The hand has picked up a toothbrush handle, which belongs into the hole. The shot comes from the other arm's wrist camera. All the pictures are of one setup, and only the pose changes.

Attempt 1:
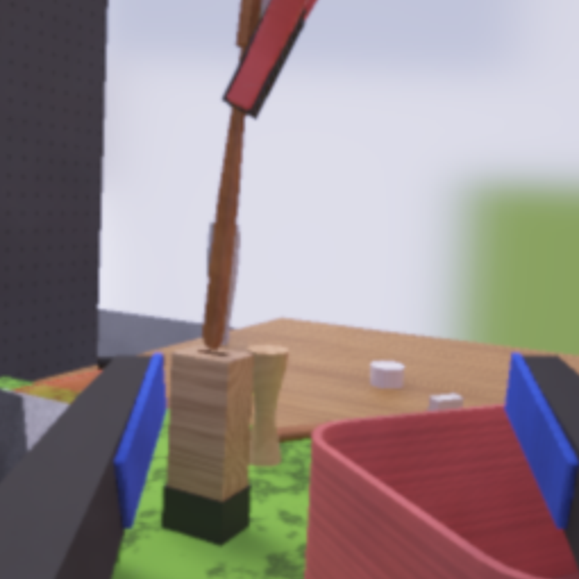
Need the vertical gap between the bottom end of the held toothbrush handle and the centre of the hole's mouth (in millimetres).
2.4

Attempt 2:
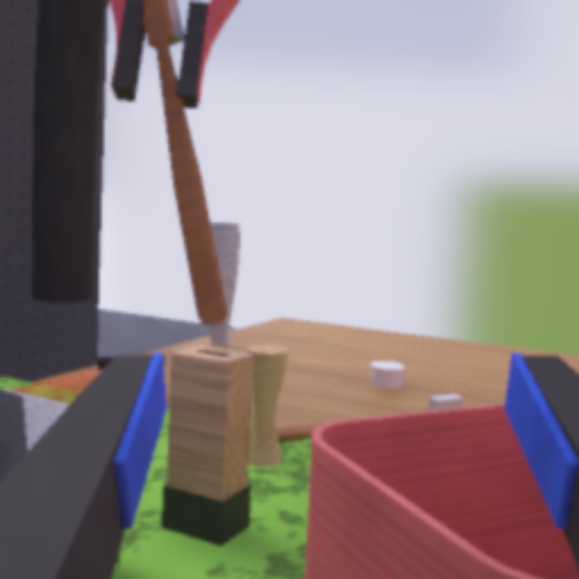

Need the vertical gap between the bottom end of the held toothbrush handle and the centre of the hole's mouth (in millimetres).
10.9

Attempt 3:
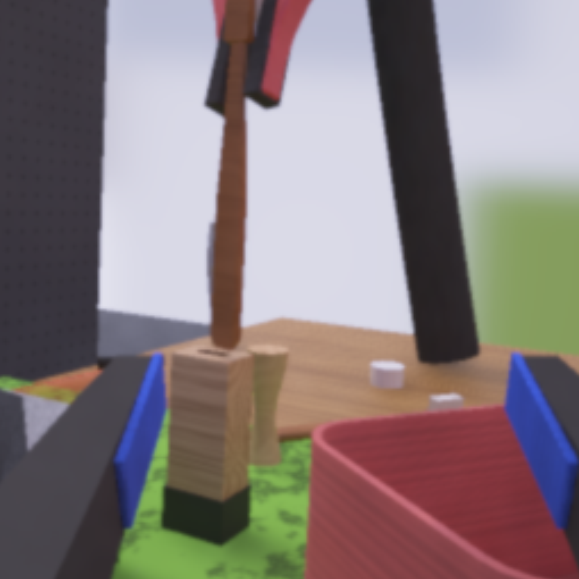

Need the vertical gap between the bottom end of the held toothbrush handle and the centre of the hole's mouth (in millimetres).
2.8

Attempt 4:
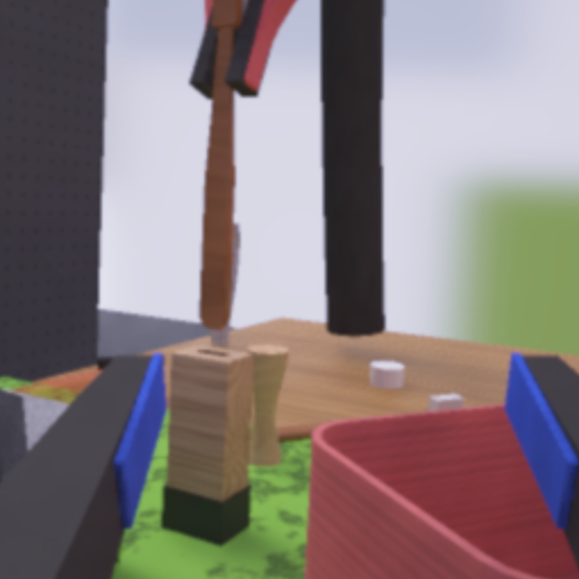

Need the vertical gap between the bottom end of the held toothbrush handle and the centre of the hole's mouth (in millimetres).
9.8

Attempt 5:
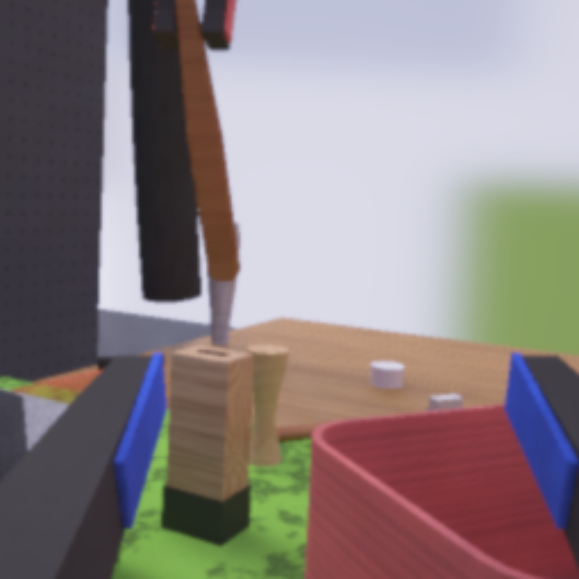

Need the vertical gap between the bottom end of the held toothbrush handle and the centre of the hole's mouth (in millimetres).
28.8

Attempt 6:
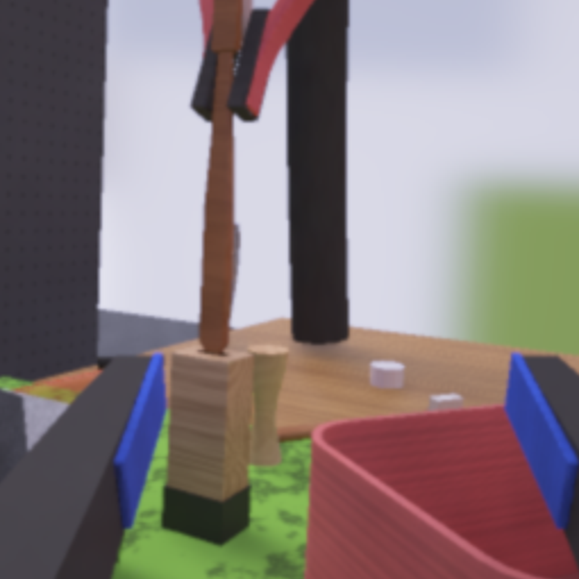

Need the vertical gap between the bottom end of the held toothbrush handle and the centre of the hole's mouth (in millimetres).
0.7

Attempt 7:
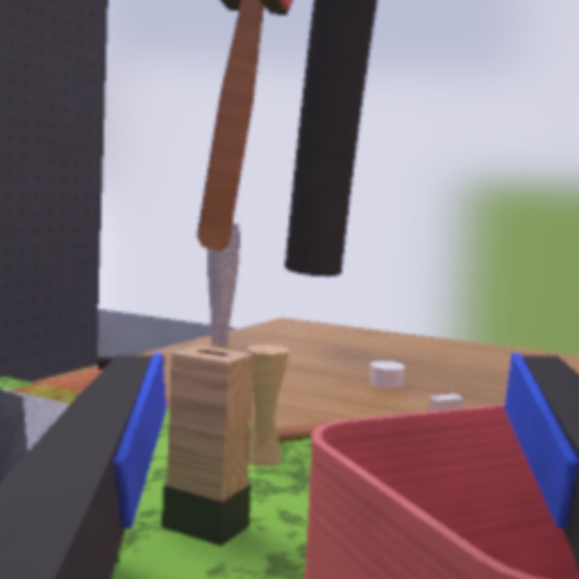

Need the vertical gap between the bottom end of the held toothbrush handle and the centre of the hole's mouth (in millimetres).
41.8

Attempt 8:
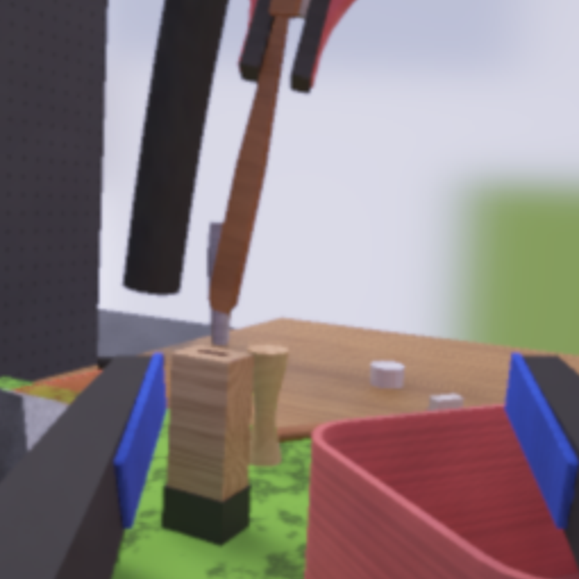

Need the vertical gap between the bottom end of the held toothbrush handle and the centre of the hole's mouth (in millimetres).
16.7
